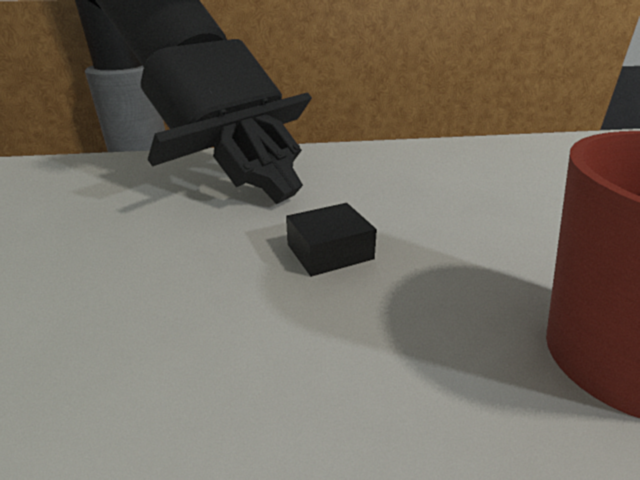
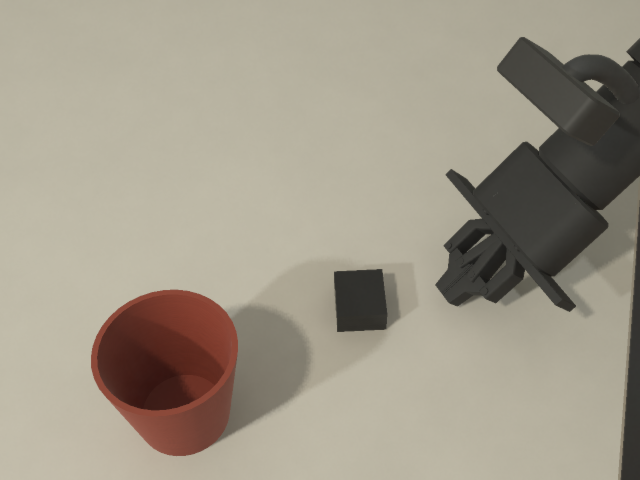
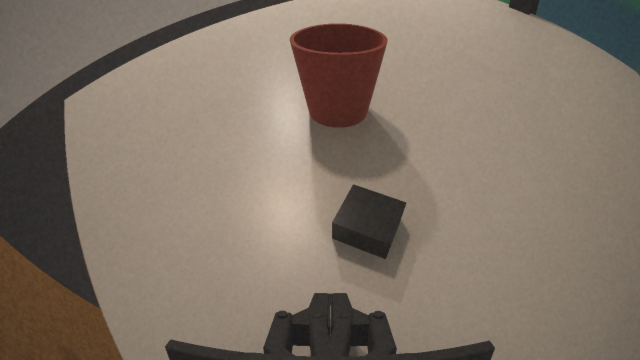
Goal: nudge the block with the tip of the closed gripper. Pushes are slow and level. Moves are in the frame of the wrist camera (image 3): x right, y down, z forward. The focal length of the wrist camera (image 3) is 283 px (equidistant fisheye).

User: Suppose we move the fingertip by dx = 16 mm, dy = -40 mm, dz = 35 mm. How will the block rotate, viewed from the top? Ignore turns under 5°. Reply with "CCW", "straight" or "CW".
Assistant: CW
